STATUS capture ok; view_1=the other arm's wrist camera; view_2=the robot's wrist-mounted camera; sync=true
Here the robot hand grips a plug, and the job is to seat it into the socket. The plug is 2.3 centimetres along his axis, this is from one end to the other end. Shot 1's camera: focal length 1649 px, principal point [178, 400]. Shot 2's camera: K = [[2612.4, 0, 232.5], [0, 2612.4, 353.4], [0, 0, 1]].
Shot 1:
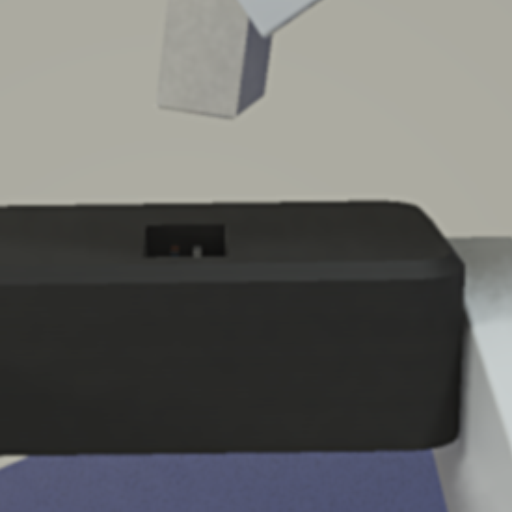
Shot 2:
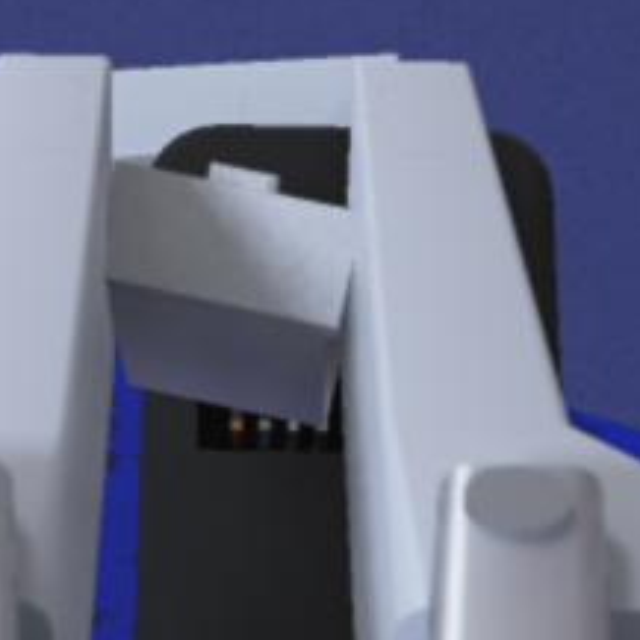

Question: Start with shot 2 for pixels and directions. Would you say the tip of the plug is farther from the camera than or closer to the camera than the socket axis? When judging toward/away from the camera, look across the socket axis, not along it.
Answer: closer
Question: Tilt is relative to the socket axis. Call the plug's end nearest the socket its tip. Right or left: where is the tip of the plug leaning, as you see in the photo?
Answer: right
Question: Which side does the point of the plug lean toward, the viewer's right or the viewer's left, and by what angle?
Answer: The viewer's right, 1.9°
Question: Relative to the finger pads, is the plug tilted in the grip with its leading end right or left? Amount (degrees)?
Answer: 2.2 degrees right
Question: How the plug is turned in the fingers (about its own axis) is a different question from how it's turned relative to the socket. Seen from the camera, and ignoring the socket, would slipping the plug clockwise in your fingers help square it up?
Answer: No
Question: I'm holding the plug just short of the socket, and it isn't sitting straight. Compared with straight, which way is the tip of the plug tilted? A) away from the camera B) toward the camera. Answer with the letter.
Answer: A
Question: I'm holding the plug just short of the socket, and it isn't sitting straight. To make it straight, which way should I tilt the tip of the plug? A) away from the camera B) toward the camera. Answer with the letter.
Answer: B
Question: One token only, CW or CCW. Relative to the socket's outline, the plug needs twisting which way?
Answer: CCW
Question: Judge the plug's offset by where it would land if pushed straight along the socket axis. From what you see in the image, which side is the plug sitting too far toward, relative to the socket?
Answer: The left
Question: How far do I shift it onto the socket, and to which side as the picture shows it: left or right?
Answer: 3.9 mm to the right
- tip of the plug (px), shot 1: [211, 103]
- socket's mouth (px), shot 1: [185, 240]
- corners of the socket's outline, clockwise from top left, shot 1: [146, 225], [225, 223], [229, 256], [142, 257]
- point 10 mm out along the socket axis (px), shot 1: [184, 124]
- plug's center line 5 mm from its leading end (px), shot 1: [219, 42]
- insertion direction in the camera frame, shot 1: [0.01, 0.95, 0.30]
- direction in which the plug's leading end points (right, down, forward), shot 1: [-0.12, 0.94, 0.33]
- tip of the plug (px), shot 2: [237, 360]
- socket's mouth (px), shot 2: [294, 403]
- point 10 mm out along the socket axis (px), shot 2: [298, 343]
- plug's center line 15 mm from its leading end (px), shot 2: [230, 287]
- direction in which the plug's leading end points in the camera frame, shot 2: [0.03, 0.29, 0.96]
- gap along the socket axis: 12.3 mm
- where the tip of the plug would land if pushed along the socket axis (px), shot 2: [235, 433]
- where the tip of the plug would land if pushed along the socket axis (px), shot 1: [213, 249]
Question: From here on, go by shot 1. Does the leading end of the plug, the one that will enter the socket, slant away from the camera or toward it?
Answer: away
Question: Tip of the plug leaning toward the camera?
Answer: No
